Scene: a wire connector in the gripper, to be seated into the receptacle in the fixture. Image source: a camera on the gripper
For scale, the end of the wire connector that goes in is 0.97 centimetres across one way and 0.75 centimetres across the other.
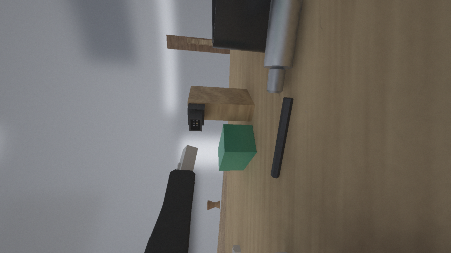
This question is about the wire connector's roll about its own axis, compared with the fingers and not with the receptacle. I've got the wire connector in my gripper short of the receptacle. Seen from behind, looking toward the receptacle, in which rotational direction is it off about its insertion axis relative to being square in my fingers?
Clockwise
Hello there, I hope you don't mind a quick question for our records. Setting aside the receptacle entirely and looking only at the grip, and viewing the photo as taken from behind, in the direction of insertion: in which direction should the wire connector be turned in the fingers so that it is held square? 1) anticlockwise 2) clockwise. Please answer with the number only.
1
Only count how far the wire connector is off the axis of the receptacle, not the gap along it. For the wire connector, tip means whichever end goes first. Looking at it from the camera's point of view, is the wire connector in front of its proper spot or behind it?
front
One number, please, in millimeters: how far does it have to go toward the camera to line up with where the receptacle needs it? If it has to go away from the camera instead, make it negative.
-2.3 mm
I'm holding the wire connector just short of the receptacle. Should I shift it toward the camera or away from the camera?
I should shift it away from the camera.
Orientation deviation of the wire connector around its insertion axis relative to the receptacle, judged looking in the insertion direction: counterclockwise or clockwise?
clockwise
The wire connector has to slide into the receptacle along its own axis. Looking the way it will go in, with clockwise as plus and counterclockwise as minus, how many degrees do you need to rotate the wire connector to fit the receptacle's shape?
-23°
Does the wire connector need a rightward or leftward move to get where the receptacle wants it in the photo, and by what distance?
Rightward, 1.7 mm
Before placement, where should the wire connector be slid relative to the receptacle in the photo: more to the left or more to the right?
It should be slid more to the right.
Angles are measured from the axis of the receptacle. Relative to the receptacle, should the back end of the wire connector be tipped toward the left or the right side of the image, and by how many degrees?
Toward the right side, 7 degrees
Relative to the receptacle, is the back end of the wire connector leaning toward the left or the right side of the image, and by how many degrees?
Toward the left side, 7 degrees
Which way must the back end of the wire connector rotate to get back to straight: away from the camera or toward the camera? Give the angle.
Toward the camera, 26°
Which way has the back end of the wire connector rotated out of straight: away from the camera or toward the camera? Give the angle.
Away from the camera, 26°
